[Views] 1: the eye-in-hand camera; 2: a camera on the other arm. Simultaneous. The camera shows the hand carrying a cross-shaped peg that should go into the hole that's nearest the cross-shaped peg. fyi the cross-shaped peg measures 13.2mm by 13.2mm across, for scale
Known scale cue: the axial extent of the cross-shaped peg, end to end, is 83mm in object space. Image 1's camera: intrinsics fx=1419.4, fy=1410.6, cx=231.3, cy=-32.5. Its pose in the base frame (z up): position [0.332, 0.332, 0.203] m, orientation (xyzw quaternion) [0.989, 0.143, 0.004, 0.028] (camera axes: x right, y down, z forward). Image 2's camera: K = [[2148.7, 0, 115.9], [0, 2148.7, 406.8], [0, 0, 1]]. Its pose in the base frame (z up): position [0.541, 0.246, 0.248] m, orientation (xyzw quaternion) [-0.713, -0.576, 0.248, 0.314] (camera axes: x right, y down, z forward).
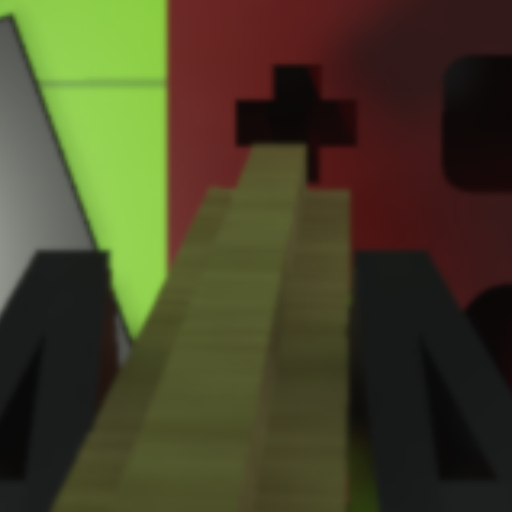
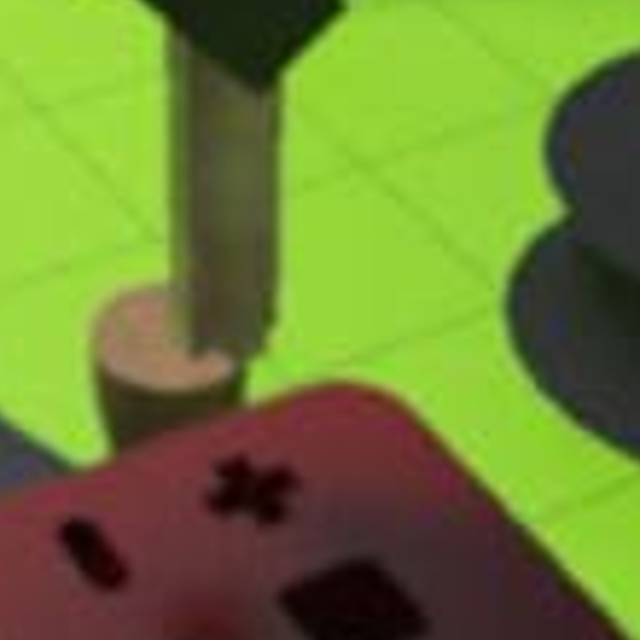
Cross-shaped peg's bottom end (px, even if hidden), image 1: (279, 212)
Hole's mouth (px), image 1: (296, 123)
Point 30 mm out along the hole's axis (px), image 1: (311, 178)
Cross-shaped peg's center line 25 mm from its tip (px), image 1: (262, 286)
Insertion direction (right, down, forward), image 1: [0.00, -0.06, 1.00]
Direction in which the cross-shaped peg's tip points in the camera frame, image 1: [0.09, -0.05, 0.99]
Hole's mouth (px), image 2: (253, 491)
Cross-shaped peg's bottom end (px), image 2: (224, 338)
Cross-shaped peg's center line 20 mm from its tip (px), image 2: (224, 204)
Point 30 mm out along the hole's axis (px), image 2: (265, 320)
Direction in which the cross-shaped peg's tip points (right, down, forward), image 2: [0.03, 0.78, 0.62]
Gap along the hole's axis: 26.5 mm
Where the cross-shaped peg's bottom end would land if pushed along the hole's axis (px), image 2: (216, 488)
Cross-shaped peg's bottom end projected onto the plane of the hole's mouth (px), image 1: (271, 159)
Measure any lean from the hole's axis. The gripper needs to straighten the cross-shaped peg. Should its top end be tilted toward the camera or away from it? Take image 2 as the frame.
toward
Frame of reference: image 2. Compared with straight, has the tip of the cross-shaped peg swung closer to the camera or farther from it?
closer
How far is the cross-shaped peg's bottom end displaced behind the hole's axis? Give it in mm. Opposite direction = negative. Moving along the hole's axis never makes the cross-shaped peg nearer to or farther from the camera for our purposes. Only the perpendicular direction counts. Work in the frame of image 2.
0.1
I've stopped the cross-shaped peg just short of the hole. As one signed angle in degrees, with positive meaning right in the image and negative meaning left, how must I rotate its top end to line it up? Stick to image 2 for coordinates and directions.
3°
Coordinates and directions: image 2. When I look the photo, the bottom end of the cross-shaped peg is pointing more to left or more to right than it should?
right
